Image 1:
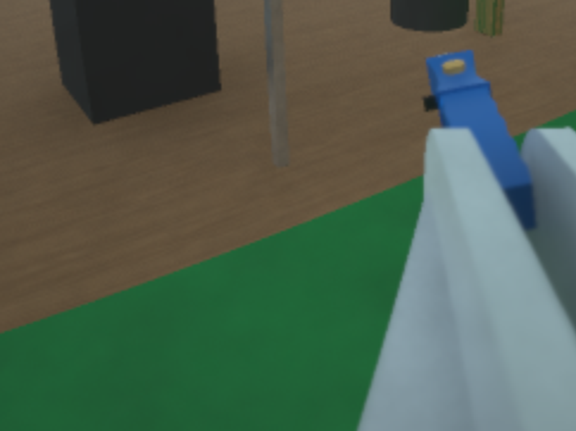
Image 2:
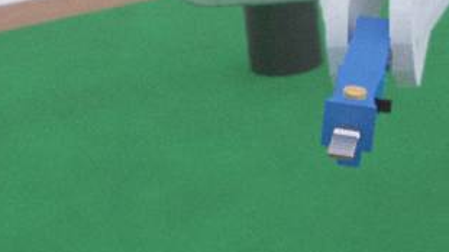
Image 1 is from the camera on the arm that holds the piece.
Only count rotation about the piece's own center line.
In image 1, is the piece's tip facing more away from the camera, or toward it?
away
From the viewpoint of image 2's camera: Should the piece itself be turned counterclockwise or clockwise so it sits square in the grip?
counterclockwise
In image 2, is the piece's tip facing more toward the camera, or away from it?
toward
